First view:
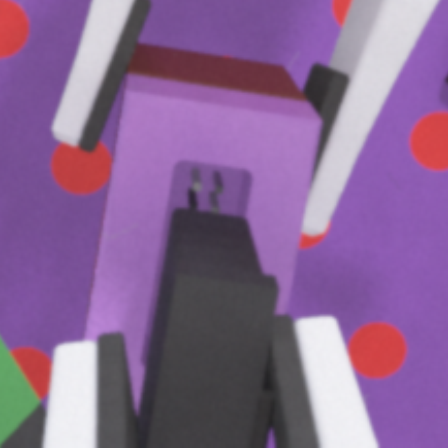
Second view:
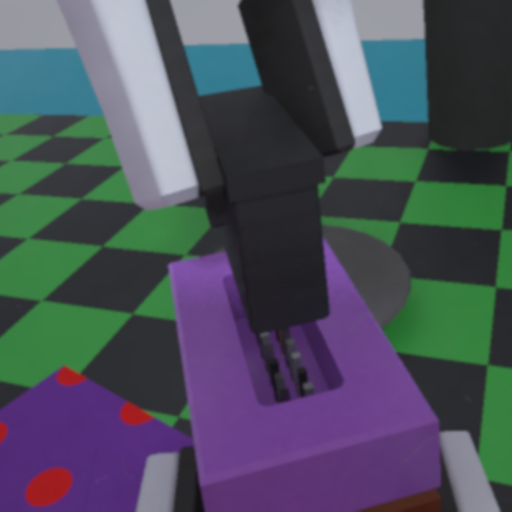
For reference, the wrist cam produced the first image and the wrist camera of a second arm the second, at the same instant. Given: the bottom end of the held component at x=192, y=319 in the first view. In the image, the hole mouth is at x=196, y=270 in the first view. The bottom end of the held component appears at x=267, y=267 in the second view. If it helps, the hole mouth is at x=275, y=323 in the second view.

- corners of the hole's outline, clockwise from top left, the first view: x=175, y=158, x=254, y=170, x=217, y=379, x=139, y=368
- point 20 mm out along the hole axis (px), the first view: x=212, y=406
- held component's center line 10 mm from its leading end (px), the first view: x=199, y=389
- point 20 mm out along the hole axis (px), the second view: x=249, y=116
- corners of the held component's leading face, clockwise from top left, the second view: x=217, y=227, x=278, y=215, x=332, y=319, x=252, y=338
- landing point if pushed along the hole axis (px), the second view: x=272, y=309
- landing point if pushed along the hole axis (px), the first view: x=189, y=292
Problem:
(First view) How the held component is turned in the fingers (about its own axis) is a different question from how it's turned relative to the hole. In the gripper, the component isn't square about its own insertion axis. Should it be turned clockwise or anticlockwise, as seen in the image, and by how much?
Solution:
anticlockwise, 14.9°
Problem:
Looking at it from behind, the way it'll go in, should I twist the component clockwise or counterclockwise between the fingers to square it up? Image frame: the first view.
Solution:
counterclockwise
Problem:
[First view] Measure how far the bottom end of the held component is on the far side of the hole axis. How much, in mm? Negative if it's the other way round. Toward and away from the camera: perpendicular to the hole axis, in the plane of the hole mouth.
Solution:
2.0
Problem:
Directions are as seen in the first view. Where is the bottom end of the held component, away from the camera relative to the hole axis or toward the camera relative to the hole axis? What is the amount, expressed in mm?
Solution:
2.0 mm away
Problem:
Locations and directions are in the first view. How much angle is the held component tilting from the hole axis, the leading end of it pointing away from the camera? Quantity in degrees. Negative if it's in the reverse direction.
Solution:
0.0
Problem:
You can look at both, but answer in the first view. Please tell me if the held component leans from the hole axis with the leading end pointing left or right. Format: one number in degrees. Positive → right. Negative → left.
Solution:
-0.1
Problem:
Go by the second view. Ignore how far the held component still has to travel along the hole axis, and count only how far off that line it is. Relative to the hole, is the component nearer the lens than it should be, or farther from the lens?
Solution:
Farther
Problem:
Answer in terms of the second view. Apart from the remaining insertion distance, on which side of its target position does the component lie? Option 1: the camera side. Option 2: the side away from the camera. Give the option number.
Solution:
2
